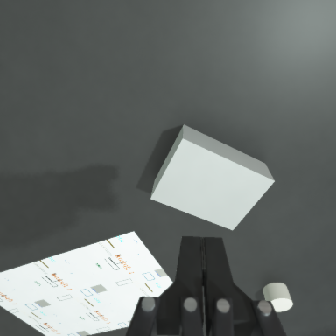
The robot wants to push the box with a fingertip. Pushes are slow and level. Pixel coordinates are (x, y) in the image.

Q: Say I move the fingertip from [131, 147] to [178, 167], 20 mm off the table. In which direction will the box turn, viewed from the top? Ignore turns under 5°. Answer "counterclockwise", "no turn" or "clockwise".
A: no turn
